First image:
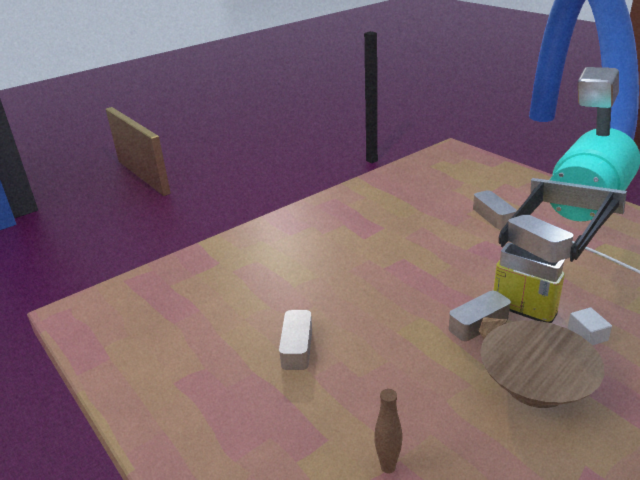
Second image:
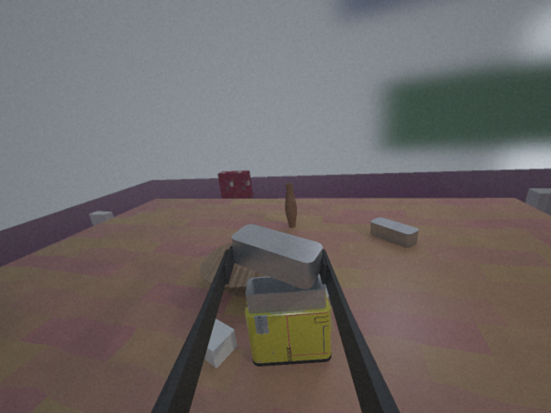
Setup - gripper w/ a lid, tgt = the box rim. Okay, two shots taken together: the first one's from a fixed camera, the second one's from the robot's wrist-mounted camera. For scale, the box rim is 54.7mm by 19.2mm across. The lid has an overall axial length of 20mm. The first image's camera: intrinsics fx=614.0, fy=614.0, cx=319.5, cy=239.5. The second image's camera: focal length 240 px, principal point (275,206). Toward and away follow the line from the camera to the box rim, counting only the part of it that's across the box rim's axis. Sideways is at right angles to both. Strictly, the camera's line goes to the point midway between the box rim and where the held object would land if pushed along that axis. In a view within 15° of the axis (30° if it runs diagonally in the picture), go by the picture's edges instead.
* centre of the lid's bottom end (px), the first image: (538,247)
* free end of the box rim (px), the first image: (532,254)
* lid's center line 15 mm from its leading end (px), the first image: (539,232)
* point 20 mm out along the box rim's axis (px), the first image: (535,236)
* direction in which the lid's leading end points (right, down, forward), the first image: [0.09, 0.90, 0.42]
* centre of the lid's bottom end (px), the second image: (275,265)
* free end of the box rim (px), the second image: (285,283)
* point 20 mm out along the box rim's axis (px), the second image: (282,258)
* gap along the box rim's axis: 12.3 mm
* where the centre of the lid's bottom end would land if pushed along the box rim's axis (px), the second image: (276,279)
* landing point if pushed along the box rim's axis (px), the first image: (536,259)
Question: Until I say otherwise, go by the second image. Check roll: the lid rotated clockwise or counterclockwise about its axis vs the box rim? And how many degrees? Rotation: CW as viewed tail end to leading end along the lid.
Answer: 29° clockwise
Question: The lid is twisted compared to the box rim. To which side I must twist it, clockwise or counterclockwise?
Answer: Counterclockwise
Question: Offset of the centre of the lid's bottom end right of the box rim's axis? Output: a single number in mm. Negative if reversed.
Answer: -5.5
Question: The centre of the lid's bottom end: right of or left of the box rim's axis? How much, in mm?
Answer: 5.5 mm left
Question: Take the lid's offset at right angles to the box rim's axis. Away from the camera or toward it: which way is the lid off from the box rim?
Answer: away
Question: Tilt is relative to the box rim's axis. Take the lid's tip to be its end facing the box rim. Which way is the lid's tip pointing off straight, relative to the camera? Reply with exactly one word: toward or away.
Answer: away
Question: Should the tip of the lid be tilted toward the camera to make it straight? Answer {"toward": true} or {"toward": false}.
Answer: {"toward": true}
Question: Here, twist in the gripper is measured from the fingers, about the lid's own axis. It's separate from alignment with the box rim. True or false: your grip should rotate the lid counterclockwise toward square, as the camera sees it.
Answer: True
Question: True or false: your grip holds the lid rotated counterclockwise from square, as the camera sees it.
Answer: False
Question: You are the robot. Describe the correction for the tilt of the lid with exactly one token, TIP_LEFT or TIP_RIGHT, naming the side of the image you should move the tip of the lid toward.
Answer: TIP_RIGHT
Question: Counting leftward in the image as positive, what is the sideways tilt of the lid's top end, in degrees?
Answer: -6°
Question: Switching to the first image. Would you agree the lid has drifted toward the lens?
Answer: Yes
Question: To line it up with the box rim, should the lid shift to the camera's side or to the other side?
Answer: the other side
